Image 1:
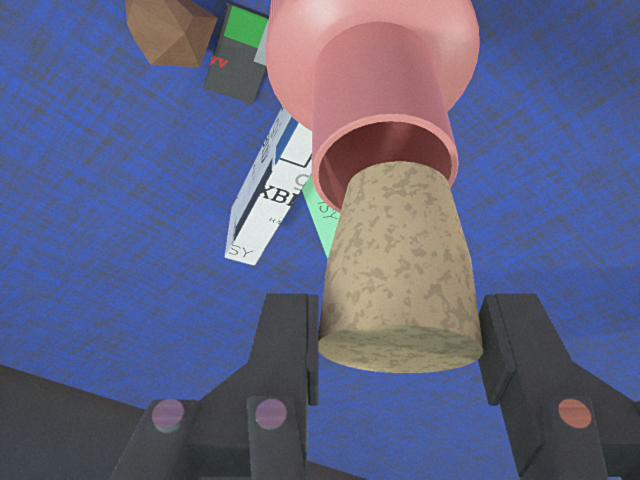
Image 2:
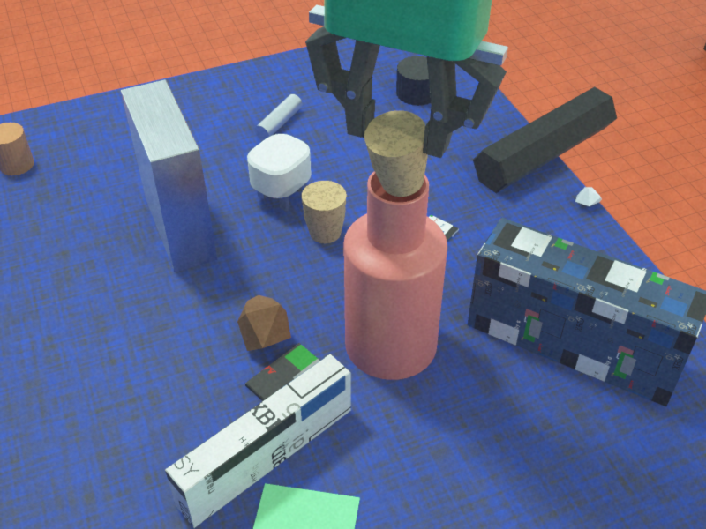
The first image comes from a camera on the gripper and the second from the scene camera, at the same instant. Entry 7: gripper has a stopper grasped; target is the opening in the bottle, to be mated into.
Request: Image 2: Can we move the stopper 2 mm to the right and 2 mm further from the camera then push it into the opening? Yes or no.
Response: No. That move goes the wrong way. Swing the stopper's rear end 7° to the right and 10° further from the camera, pivoting on its leading end. Shift the stopper 2 mm to the left and 2 mm further from the camera. Then guide it straight in.
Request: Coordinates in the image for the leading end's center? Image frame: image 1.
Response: [397, 192]
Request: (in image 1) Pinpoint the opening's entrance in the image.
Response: [384, 174]
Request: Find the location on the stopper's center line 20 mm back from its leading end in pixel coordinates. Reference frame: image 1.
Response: [397, 274]
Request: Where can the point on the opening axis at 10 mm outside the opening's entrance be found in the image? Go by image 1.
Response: [388, 207]
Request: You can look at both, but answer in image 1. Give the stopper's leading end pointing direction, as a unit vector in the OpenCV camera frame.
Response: [0.07, -0.88, 0.47]
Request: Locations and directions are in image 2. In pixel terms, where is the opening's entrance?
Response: [398, 183]
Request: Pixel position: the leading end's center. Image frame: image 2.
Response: [402, 179]
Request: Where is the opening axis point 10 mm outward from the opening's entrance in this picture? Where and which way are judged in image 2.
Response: [398, 169]
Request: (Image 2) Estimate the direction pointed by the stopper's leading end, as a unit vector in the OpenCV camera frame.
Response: [0.14, 0.56, 0.82]
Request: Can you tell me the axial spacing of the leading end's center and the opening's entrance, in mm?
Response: 4
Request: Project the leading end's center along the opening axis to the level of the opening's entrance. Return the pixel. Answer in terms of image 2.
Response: [402, 186]
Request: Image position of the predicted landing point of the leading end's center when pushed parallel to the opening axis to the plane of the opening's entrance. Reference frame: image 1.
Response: [395, 178]
